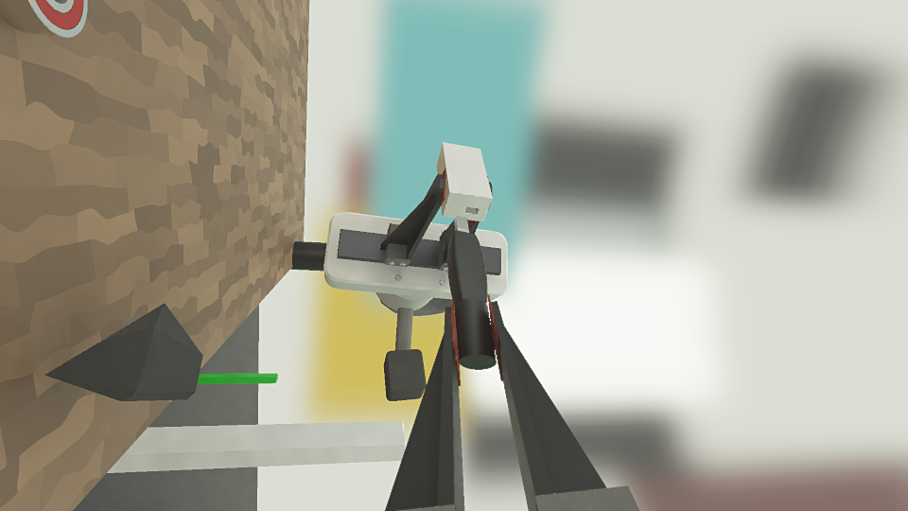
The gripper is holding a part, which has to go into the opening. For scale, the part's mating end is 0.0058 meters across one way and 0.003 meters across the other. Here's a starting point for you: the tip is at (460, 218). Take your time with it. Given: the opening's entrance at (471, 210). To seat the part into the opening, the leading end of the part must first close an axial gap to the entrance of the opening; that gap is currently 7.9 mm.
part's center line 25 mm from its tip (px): (464, 253)
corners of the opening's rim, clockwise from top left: (466, 207), (478, 208), (476, 214), (464, 212)
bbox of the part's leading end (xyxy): [454, 215, 466, 221]
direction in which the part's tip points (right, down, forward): [-0.07, -0.70, 0.71]
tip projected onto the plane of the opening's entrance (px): (458, 208)

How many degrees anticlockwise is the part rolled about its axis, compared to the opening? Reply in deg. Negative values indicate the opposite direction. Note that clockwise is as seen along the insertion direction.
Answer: -4

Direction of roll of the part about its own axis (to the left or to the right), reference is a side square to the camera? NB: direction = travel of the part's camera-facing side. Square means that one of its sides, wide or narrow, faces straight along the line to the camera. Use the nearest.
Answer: right

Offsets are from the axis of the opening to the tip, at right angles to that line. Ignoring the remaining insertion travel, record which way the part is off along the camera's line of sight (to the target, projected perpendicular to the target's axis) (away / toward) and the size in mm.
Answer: Toward, 3.1 mm

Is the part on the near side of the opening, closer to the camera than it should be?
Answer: Yes

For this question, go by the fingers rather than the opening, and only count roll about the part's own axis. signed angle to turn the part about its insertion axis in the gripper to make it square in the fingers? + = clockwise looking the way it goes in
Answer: -24°

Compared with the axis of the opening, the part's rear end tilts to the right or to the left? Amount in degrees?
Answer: 1° left

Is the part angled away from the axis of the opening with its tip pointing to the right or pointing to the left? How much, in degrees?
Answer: 1° right
